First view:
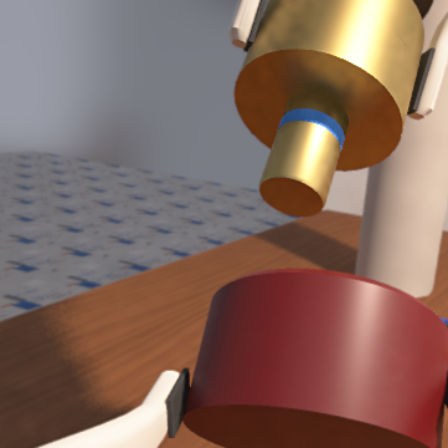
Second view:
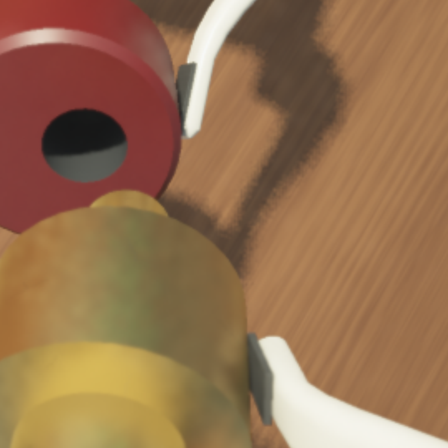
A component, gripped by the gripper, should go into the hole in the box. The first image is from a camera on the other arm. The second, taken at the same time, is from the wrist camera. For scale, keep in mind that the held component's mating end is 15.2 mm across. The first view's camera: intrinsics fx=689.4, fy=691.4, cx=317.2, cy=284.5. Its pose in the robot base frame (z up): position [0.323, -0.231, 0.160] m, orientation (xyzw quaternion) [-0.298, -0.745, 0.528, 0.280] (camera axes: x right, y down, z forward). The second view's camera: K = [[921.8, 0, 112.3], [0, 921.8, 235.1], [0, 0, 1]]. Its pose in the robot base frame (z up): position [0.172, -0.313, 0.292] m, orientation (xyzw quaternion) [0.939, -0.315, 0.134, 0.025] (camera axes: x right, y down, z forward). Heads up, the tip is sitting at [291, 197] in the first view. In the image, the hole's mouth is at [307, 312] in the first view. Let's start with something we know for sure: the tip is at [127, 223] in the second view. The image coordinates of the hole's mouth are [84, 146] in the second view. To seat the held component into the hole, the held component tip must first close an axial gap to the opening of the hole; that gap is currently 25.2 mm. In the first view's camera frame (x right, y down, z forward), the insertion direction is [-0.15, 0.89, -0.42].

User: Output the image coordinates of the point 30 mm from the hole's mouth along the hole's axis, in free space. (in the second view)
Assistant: [81, 237]
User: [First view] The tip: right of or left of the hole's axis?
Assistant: left
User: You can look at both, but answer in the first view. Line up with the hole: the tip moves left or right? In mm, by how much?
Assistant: right, 8.0 mm
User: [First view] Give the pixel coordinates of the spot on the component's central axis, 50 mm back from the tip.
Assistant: [342, 36]
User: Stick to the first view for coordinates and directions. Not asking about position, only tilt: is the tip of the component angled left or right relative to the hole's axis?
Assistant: left
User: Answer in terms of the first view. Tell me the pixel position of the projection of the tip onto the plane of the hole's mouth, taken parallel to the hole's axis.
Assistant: [269, 302]
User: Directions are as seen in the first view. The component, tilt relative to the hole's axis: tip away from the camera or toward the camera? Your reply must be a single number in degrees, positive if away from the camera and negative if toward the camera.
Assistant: -1
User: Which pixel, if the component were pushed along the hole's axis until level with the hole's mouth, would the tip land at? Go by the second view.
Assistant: [125, 148]
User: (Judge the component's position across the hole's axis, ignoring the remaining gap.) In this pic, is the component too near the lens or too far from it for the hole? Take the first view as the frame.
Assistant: Too near
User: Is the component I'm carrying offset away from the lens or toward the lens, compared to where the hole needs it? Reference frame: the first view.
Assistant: It's offset toward the lens.
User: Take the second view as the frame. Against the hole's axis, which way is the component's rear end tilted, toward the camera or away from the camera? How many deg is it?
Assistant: 0°
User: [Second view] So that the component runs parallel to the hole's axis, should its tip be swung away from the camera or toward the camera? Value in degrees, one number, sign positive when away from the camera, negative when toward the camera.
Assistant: 0
